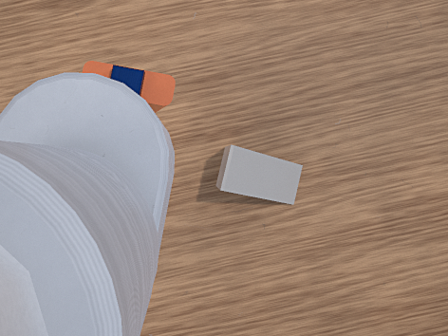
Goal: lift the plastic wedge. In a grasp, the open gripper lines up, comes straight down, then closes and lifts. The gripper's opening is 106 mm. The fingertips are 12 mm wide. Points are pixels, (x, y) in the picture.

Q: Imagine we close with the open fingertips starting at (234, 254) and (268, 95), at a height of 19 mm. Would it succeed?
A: Yes.
